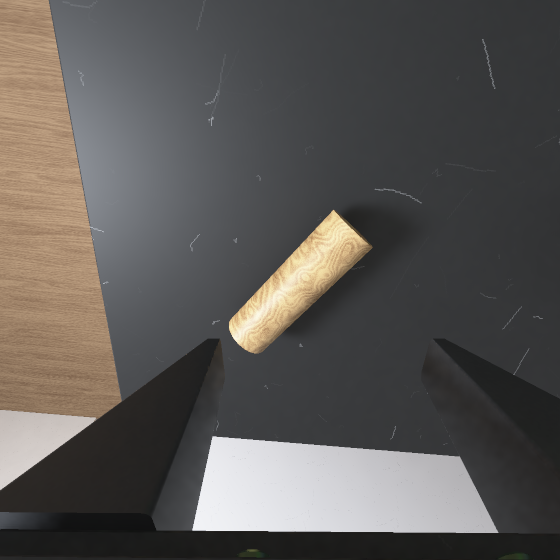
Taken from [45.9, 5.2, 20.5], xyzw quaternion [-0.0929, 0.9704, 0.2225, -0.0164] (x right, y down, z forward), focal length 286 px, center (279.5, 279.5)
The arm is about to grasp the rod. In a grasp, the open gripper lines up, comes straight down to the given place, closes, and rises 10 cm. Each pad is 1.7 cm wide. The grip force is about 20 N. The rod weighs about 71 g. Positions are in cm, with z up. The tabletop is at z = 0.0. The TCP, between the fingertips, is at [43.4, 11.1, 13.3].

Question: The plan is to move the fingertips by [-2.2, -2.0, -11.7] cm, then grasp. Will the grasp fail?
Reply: Yes.

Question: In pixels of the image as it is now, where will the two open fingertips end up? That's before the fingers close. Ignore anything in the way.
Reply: [291, 221] and [389, 220]
